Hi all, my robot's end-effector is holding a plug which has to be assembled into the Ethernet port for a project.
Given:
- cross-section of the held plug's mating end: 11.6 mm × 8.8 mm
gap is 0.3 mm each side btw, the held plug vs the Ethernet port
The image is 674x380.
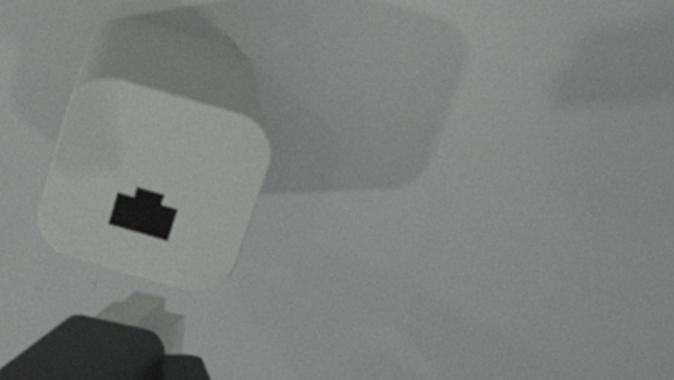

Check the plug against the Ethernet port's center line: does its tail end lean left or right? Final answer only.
left
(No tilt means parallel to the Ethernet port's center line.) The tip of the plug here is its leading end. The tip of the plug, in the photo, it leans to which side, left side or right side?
right
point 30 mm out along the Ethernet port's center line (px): (135, 297)
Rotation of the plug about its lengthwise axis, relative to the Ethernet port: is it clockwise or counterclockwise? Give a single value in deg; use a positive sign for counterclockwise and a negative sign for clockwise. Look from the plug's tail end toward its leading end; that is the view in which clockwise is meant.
+14
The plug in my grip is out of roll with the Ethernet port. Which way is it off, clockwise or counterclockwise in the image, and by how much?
Counterclockwise, by 14°.
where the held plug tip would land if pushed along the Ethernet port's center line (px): (156, 210)
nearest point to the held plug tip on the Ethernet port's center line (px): (131, 336)
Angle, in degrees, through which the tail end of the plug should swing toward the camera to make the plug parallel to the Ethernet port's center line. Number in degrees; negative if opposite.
-11
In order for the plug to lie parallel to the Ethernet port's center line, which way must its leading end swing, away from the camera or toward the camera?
toward
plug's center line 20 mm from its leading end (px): (98, 374)
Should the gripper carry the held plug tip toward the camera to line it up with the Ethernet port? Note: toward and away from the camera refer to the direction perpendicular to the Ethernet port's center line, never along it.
no
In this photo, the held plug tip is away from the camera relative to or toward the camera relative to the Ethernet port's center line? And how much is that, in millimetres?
toward, 1.7 mm
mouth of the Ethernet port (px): (142, 216)
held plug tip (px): (148, 328)
